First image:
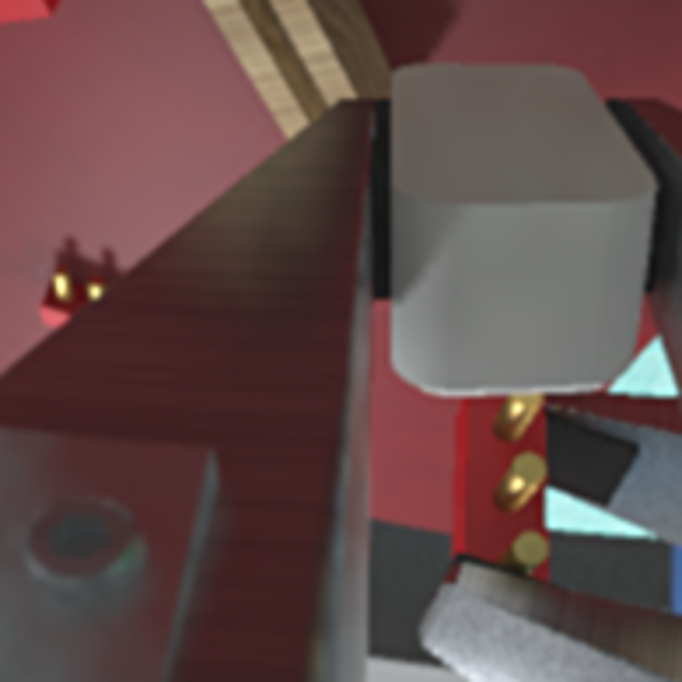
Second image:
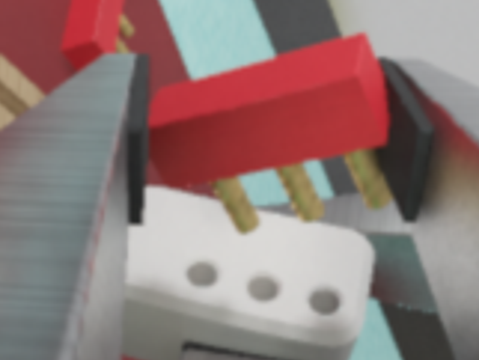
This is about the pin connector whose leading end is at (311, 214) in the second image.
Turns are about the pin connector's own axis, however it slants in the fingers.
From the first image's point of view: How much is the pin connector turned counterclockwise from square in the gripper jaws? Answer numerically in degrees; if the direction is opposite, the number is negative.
19.0
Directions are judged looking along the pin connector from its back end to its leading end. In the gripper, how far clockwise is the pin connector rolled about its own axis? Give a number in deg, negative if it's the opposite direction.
19.0
